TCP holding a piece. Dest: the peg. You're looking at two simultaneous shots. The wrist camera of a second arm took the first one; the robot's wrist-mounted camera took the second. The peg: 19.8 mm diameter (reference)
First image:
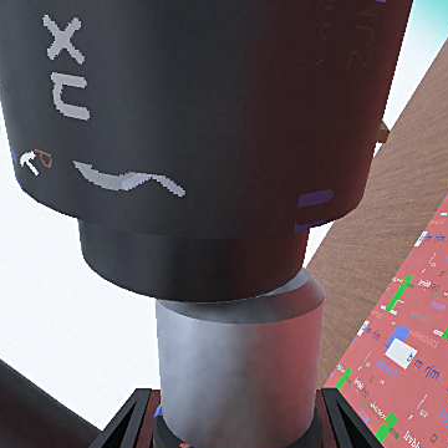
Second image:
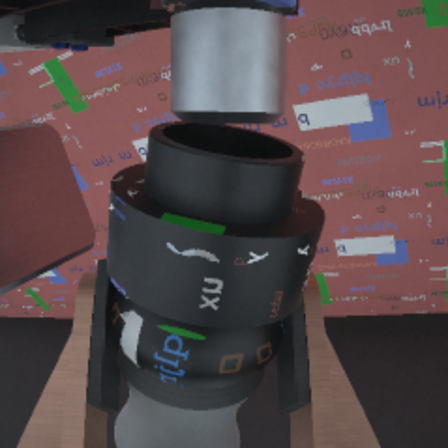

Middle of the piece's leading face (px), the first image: [196, 244]
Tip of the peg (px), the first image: [240, 271]
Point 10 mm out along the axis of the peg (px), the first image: [241, 182]
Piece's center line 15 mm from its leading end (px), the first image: [201, 105]
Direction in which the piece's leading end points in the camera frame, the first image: [-0.09, 0.84, 0.54]
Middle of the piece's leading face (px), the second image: [228, 139]
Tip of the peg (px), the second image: [228, 121]
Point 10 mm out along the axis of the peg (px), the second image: [227, 178]
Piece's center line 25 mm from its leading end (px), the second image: [205, 272]
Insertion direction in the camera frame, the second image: [0.00, -0.93, -0.37]
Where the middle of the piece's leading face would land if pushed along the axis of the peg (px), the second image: [228, 123]
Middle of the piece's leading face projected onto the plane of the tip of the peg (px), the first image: [196, 265]
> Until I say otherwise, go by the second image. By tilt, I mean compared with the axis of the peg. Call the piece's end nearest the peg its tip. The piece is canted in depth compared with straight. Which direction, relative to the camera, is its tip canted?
Toward the camera
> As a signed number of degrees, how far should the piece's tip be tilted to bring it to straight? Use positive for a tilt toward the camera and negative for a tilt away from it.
-8°
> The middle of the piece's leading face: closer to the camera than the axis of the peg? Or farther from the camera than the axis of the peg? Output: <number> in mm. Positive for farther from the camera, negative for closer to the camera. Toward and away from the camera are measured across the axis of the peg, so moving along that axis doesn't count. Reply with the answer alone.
-5.5
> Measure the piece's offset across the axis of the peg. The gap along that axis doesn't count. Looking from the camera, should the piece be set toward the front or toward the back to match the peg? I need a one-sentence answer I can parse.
It should be set toward the back.
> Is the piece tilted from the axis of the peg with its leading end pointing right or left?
Right
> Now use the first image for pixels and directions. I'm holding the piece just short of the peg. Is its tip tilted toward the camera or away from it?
Away from the camera.
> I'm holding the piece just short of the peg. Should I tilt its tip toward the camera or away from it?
Toward the camera.
